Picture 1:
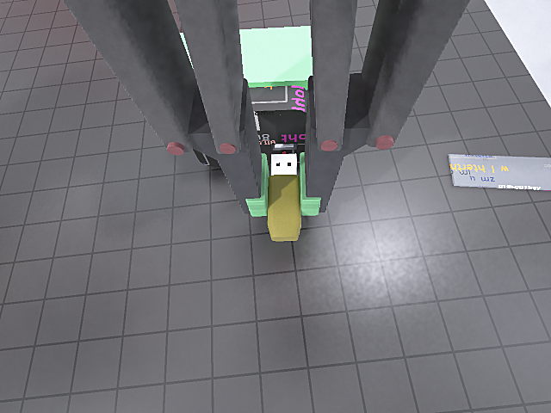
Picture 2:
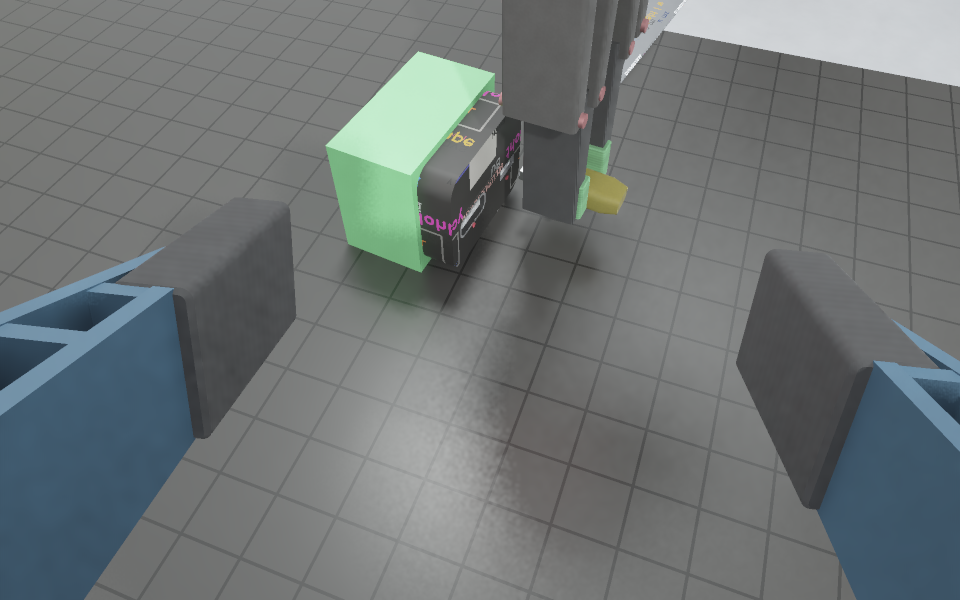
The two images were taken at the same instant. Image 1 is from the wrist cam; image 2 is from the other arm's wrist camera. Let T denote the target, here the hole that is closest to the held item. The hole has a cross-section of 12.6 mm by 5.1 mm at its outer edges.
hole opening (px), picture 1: (284, 146)
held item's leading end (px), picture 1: (283, 156)
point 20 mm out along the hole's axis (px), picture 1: (284, 182)
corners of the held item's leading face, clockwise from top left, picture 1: (270, 154), (296, 153), (296, 158), (271, 158)
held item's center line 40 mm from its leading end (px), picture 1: (284, 238)
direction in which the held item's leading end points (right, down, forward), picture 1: [0.00, -0.93, 0.37]
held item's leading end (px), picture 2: (525, 165)
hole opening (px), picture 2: (506, 167)
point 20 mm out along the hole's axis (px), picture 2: (553, 182)
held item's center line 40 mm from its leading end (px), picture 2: (621, 200)
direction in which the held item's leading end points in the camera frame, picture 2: [-0.89, -0.38, 0.24]
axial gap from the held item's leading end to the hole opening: 7.8 mm
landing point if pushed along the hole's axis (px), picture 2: (507, 159)
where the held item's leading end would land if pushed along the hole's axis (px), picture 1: (283, 142)
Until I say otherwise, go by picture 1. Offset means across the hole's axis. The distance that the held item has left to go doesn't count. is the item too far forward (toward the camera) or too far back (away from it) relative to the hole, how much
too far forward, 3.8 mm
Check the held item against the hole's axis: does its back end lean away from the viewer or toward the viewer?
away
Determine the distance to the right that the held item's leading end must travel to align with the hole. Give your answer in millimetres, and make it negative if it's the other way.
0.2
